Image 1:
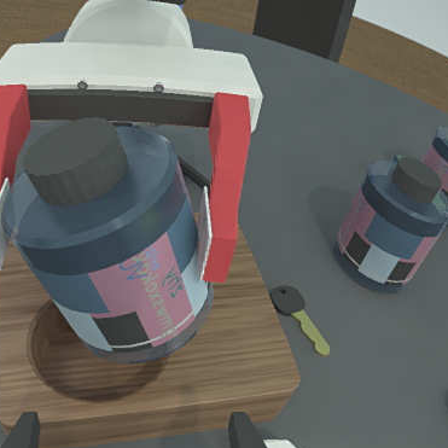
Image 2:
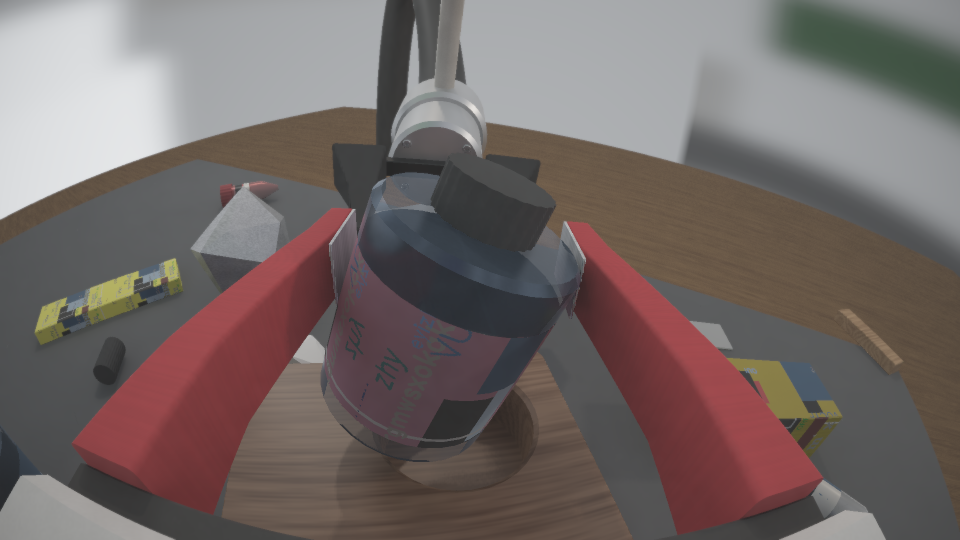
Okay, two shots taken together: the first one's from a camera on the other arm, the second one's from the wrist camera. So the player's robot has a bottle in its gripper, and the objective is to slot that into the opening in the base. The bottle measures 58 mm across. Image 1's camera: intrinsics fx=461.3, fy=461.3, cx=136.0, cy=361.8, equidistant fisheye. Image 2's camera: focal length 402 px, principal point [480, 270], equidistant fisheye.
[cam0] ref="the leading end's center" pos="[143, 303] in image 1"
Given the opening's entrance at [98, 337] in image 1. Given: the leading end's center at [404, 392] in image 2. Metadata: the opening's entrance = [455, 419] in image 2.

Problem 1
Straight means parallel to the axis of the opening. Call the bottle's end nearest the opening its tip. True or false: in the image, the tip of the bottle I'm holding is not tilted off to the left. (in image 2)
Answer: False

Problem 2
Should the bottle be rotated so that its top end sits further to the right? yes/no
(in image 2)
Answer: no
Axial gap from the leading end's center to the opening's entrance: 1.93 cm

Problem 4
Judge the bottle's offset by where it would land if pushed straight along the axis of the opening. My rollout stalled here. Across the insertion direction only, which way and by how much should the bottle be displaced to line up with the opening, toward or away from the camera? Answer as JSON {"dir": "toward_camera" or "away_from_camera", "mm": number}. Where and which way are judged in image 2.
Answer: {"dir": "away_from_camera", "mm": 3.3}

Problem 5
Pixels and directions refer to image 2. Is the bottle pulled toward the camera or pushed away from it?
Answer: pulled
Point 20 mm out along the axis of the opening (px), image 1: [97, 309]
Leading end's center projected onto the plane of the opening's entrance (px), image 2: [406, 426]
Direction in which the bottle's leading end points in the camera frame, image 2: [-0.40, 0.81, 0.43]

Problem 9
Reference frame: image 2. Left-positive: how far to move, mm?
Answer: -18.4 mm
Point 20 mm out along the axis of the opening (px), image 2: [458, 384]
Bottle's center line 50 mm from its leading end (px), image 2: [458, 273]
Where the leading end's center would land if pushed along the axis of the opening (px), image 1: [140, 331]
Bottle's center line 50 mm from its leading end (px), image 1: [101, 214]
